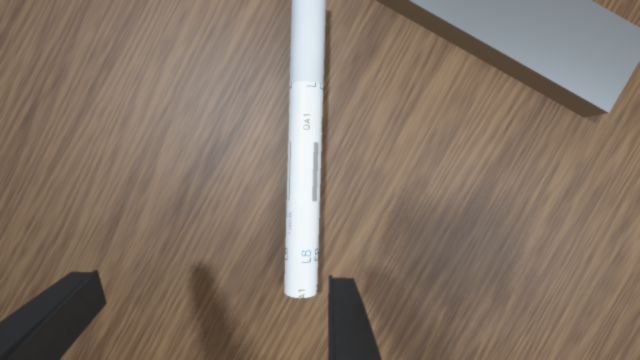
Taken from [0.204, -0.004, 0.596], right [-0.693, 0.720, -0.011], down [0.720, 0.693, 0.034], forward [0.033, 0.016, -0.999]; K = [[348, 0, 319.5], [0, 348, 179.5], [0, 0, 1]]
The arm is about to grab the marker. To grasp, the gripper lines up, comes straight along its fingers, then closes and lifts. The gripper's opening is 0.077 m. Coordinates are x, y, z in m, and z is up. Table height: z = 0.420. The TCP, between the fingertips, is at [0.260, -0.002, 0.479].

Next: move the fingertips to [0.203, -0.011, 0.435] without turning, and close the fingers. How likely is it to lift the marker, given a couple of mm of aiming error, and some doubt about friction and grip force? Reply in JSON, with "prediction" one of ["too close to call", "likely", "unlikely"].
{"prediction": "too close to call"}

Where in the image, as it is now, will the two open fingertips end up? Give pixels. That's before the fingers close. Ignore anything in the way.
[231, 154] and [397, 157]

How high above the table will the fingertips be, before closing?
0.015 m
